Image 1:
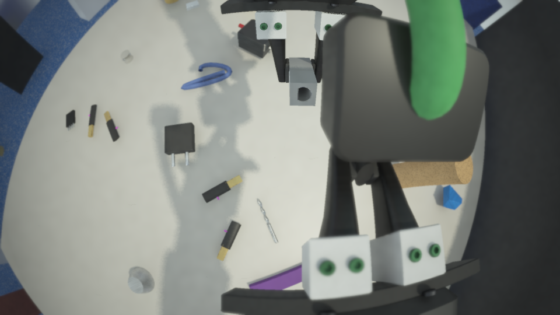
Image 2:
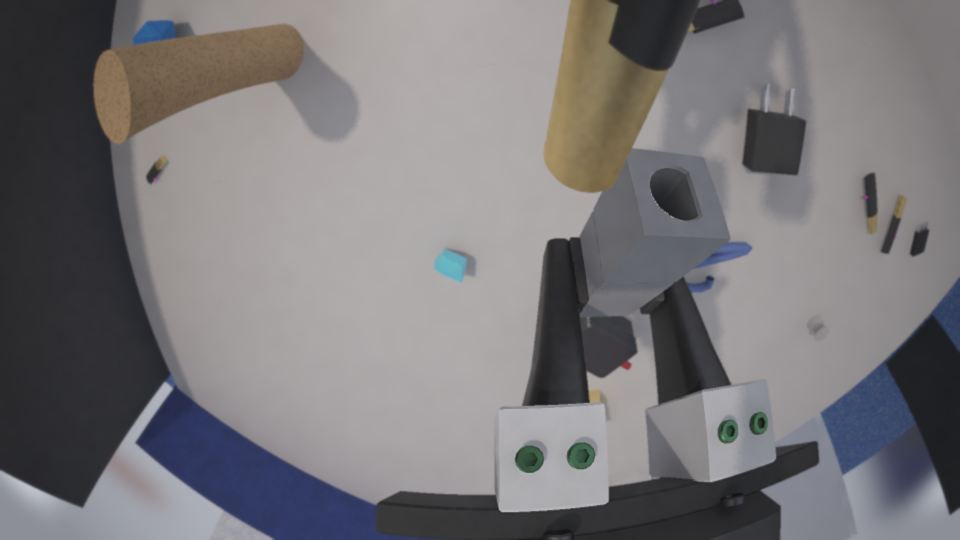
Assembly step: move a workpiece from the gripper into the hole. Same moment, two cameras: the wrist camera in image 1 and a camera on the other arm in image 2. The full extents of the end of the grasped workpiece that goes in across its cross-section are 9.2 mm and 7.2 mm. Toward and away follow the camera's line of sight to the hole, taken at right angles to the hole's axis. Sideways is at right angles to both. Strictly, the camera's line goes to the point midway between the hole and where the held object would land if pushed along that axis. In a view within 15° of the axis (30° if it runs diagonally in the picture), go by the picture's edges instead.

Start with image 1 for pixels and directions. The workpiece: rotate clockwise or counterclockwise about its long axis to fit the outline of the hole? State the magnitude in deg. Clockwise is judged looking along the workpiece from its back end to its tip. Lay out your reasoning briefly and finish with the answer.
Across its tip, its midline runs from (331, 98) to (343, 99)
Matched to the hole, that would run from (331, 98) to (343, 99)
So it's rolled about 0°
So: 0 degrees
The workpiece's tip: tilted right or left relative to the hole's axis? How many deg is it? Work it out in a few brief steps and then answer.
Tip at (337, 99)
50 mm back along its center line: (363, 171)
If it were straight, that would be at (362, 171)
The difference has a component of 1.0 px right
At about 2.66 px/mm, that's 1.0 / 2.66 = 0.4 mm
Its back end leans asin(0.4 / 50) = 0° that way
So: 0 degrees
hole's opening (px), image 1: (303, 94)
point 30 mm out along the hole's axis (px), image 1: (307, 126)
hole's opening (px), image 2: (678, 191)
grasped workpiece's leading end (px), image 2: (583, 160)
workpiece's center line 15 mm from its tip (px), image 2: (620, 48)
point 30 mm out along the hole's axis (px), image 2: (791, 27)
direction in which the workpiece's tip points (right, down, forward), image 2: [0.02, 0.37, 0.93]
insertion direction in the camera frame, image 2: [0.01, 0.37, 0.93]
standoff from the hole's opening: 9.1 mm
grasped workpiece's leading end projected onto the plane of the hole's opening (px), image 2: (567, 203)
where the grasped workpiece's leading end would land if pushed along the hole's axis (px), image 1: (334, 91)
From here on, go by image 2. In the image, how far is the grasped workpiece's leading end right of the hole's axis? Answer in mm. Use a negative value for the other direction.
-12.4
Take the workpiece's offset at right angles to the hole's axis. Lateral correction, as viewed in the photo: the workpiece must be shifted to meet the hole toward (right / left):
Right
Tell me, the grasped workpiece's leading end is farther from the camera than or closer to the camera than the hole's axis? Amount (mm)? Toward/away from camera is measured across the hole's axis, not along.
closer, 13.4 mm
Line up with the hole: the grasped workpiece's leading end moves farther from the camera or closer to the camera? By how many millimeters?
farther, 13.4 mm
